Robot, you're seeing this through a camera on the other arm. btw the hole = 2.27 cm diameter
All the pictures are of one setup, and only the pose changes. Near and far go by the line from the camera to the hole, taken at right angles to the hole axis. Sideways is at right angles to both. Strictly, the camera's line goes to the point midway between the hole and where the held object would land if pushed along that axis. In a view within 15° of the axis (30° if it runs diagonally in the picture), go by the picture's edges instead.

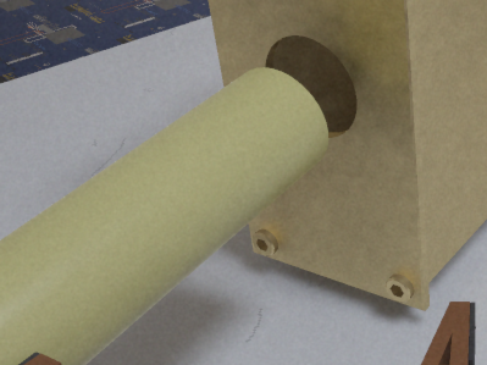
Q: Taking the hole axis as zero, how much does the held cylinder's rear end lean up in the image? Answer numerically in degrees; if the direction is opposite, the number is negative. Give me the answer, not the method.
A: -2
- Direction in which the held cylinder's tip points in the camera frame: [0.44, -0.52, 0.73]

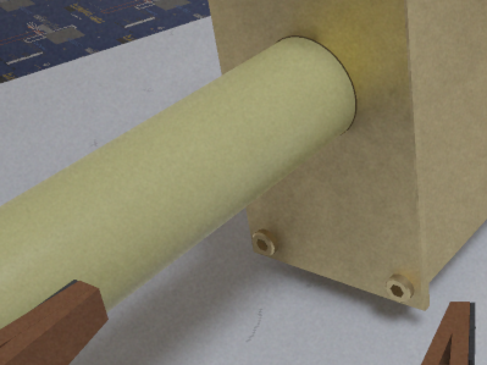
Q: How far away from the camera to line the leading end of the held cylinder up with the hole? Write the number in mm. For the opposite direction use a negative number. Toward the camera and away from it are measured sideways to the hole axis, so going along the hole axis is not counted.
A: 0.1
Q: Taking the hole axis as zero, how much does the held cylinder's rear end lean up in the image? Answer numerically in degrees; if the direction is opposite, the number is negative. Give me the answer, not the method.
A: 0
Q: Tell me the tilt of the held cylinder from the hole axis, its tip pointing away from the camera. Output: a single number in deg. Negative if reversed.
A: 0
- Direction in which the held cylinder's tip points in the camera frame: [0.47, -0.49, 0.74]

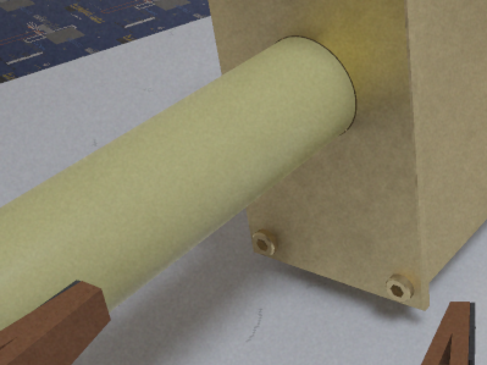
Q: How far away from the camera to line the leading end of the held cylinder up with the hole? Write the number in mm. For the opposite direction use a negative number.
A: 0.0
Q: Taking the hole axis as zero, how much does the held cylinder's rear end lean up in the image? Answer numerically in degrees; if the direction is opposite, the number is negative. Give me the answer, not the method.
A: 0
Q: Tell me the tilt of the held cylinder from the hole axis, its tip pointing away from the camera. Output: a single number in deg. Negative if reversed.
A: 0
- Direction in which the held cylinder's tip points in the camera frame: [0.46, -0.49, 0.74]
